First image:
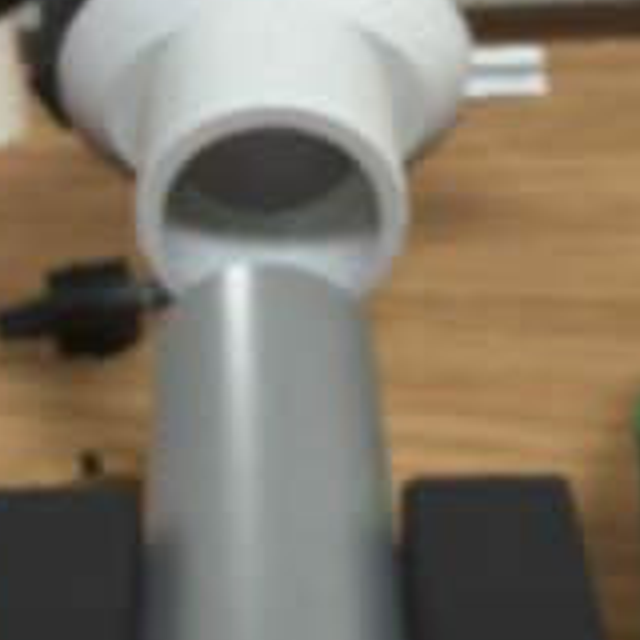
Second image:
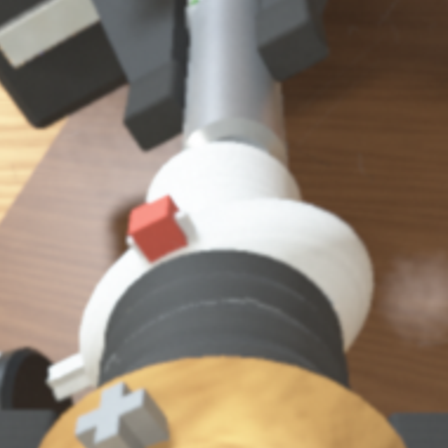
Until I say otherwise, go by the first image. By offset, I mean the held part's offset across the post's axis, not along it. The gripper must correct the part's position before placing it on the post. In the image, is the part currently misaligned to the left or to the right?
To the right
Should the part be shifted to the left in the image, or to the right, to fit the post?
It should be shifted to the left.
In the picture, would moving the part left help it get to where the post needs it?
Yes
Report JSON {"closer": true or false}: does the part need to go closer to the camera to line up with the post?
{"closer": false}
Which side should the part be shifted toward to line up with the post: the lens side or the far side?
the far side
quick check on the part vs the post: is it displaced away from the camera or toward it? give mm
toward the camera, 1.6 mm
